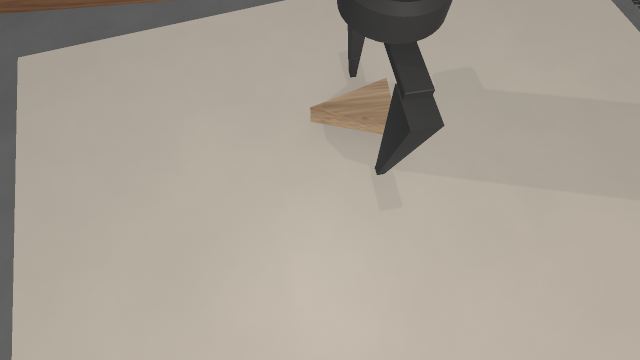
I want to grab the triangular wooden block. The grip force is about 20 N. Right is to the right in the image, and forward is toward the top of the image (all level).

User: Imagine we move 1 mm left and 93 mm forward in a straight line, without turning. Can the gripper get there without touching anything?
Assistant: No.
